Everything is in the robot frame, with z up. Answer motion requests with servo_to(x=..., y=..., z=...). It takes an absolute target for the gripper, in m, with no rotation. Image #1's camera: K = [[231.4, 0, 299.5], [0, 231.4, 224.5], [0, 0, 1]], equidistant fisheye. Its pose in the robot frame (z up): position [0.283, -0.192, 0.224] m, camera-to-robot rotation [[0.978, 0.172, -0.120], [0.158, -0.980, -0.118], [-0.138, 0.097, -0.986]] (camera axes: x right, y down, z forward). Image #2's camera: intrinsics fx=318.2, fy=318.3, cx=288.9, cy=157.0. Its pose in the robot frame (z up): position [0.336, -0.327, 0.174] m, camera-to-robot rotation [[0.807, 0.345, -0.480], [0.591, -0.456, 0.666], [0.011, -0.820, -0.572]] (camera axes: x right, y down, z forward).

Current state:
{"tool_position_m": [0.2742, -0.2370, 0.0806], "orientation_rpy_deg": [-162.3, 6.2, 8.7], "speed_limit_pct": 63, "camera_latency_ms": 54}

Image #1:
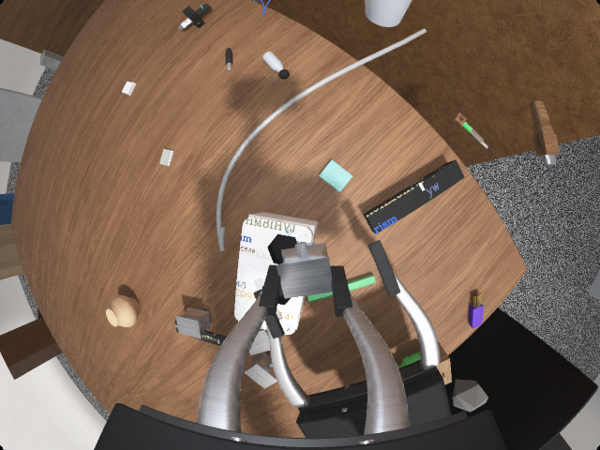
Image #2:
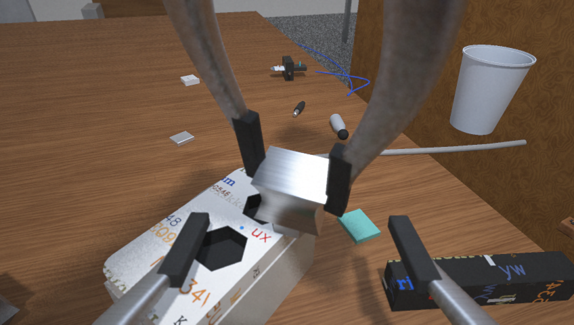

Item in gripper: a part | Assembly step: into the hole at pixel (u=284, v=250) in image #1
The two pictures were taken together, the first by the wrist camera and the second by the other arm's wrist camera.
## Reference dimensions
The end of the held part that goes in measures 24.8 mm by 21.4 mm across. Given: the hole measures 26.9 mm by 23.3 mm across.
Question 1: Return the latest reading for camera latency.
54 ms
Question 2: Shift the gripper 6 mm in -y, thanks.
servo_to(x=0.2742, y=-0.2430, z=0.0806)
